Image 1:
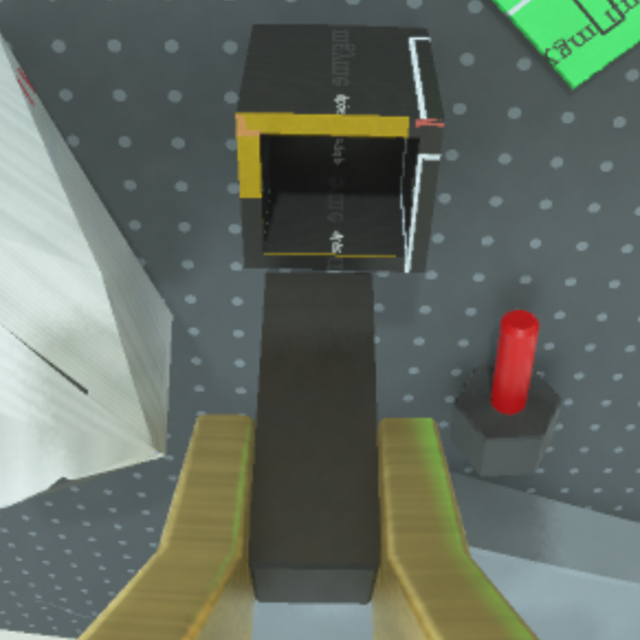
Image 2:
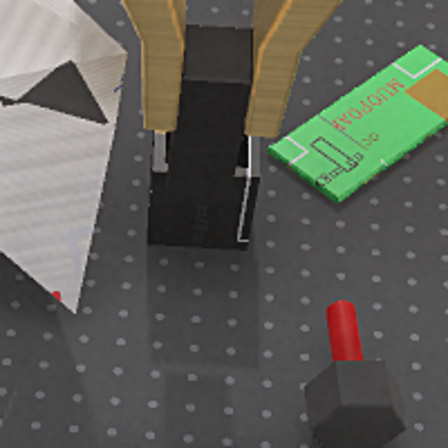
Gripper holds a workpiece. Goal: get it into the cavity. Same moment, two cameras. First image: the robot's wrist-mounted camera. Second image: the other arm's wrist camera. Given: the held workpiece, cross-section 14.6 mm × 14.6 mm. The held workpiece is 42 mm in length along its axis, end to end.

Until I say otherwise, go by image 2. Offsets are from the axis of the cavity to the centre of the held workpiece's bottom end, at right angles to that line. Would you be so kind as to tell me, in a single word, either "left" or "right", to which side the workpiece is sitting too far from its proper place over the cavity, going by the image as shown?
left
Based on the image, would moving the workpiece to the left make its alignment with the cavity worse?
Yes
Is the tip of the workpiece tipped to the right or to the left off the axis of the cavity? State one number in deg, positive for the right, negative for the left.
-1
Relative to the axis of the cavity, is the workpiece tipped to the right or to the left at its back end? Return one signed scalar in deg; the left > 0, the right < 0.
-1
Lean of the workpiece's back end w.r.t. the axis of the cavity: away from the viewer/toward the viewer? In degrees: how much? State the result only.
Toward, 8 degrees
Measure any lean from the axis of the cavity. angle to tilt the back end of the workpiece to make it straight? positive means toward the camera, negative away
-8°
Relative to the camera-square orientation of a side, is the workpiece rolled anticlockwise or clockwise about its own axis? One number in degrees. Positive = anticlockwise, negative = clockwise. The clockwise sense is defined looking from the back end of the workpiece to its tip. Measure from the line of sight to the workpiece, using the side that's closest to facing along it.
6
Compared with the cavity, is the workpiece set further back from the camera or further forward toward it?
Further forward
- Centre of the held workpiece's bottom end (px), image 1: [318, 301]
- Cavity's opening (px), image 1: [337, 198]
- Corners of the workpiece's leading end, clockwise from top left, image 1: [270, 271], [368, 272], [363, 329], [273, 327]
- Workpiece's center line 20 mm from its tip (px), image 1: [316, 424]
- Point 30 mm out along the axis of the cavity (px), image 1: [336, 372]
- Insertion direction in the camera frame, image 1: [0.03, -0.69, 0.72]
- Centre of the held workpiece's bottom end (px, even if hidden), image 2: [197, 179]
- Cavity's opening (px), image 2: [207, 135]
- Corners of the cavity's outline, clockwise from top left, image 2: [167, 104], [248, 109], [248, 167], [164, 162]
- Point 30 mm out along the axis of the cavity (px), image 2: [220, 33]
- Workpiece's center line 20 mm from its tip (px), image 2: [206, 123]
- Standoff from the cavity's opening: 2.0 mm
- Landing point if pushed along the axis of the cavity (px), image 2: [197, 186]
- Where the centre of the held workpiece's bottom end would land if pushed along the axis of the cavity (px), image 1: [319, 291]
